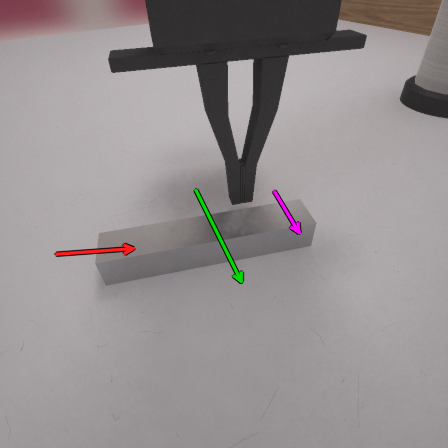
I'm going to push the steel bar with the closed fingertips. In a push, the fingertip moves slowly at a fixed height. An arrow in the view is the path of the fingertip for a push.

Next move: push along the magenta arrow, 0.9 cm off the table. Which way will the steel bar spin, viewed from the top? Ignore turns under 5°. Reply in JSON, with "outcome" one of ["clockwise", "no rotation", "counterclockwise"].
{"outcome": "clockwise"}
